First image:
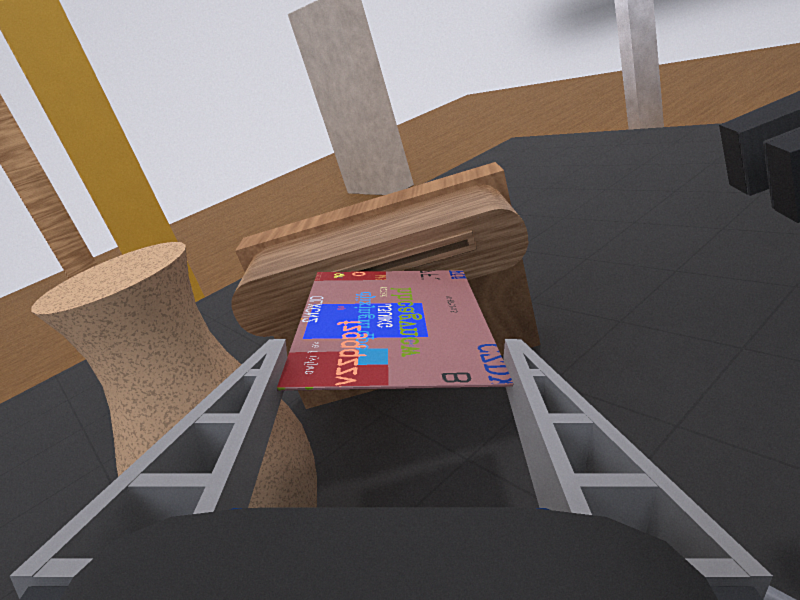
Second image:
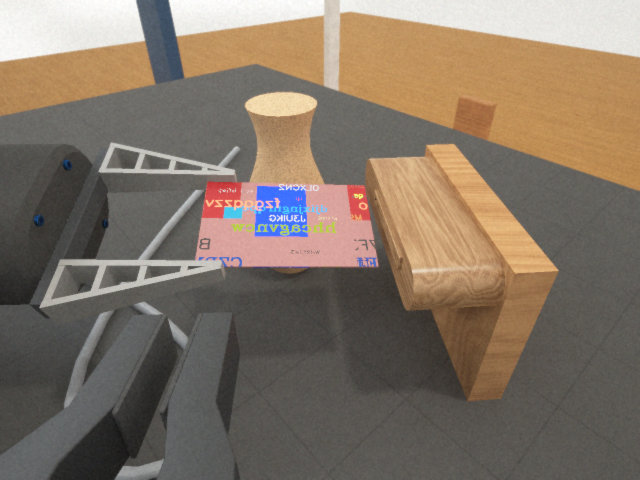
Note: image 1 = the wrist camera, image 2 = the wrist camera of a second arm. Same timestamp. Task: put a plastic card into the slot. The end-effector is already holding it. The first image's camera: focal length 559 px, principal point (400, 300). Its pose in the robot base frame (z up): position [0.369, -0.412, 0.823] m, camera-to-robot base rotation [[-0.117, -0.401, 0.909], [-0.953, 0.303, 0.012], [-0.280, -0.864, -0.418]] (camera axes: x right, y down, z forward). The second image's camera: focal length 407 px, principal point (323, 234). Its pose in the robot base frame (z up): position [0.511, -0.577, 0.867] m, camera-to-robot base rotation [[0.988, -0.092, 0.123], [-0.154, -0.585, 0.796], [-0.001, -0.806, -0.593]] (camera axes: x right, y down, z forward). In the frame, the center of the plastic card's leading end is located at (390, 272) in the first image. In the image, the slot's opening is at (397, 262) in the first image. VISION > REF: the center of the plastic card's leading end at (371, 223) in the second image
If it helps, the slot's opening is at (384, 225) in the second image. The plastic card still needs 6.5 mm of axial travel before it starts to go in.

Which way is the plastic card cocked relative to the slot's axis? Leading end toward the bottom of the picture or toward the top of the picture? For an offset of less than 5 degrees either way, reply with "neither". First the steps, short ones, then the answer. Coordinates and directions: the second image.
Leading end at (371, 223)
50 mm back along its center line: (274, 222)
If it were straight, that would be at (274, 228)
The difference has a component of 5.9 px toward the top of the picture
At about 1.96 px/mm, that's 5.9 / 1.96 = 3.0 mm
Its rear end leans asin(3.0 / 50) = 3° that way, so its leading end points toward the bottom of the picture
Final answer: neither
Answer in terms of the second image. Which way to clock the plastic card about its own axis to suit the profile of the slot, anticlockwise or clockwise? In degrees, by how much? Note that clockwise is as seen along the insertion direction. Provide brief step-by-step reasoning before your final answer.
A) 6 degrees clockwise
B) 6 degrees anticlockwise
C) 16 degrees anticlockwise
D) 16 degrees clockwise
Across its leading end, its midline runs from (365, 187) to (378, 264)
Matched to the slot, that would run from (363, 197) to (381, 254)
So it's rolled about 16° clockwise
Final answer: C
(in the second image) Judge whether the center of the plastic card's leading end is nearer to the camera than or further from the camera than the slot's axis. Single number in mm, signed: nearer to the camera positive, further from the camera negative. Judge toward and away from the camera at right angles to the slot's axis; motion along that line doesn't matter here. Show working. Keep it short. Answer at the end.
The second image: leading end at (371, 223), slot at (384, 225)
The first image: leading end at (390, 272), slot at (397, 262)
Let g be the gap along the axis, d the offset away from the second image's camera, and s the offset downward in the second image
s ≈ -1.6 mm
In the second image it looks 7.0 mm out along the axis: 0.98 g + 0.21 d = 7.0
In the first image it looks -3.1 mm across the axis (right is positive): -0.7 d + 0.71 s = -3.1
Solving: g = 6.5 mm, d = 2.8 mm
Final answer: -2.8
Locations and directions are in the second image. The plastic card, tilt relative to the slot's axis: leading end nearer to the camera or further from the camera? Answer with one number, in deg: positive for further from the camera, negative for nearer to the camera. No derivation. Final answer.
+3
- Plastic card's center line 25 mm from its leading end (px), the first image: (391, 295)
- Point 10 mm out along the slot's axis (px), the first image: (398, 272)
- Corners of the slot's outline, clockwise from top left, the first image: (327, 279), (467, 239), (469, 245), (329, 286)
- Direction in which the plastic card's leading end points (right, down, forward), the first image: [-0.03, -0.35, 0.94]
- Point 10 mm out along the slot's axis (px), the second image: (365, 226)
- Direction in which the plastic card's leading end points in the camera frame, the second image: [0.99, 0.01, 0.12]
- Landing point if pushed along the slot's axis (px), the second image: (383, 222)
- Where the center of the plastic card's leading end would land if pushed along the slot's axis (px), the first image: (389, 265)
